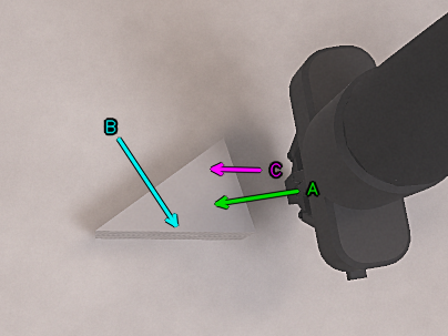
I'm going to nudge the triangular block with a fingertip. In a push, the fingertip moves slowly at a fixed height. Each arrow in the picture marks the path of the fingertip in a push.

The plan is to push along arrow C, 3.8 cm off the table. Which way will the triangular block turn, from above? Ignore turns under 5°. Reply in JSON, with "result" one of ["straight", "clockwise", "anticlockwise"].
{"result": "anticlockwise"}
